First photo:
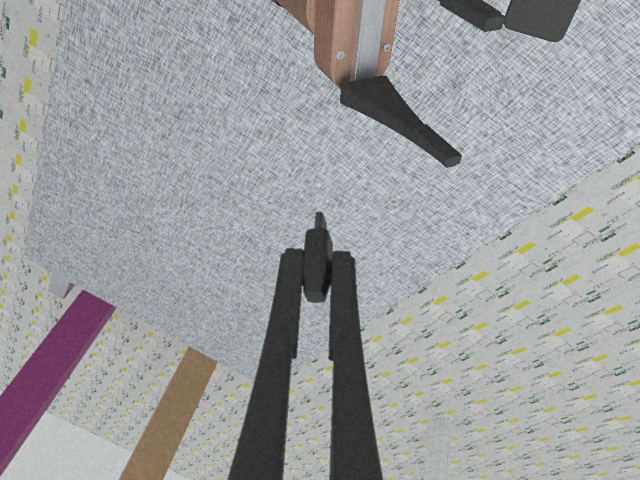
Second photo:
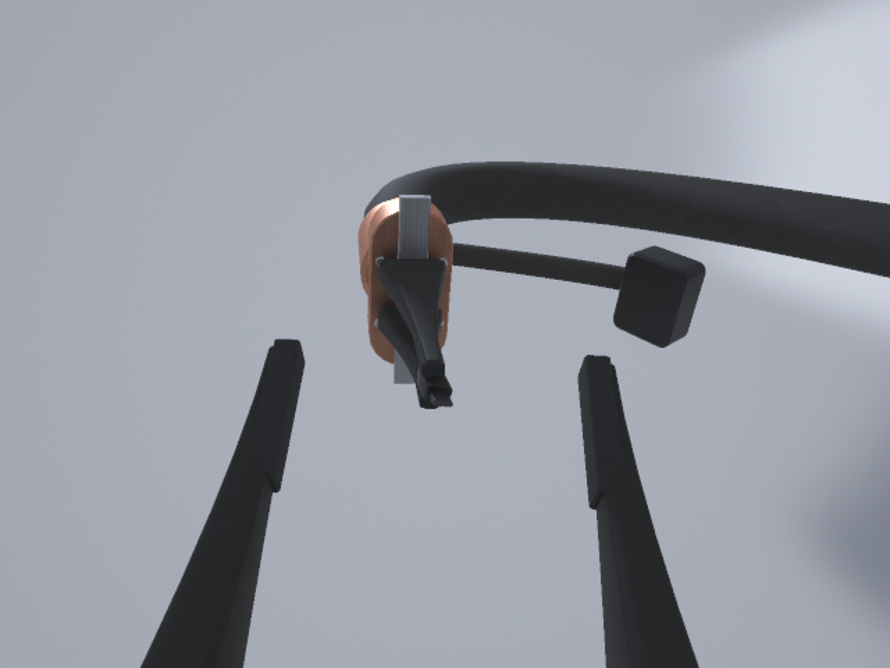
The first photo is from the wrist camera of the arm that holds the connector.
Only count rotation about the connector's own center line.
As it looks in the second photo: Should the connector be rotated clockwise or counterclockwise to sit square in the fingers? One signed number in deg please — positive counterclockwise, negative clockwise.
+13
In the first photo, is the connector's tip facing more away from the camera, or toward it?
Away
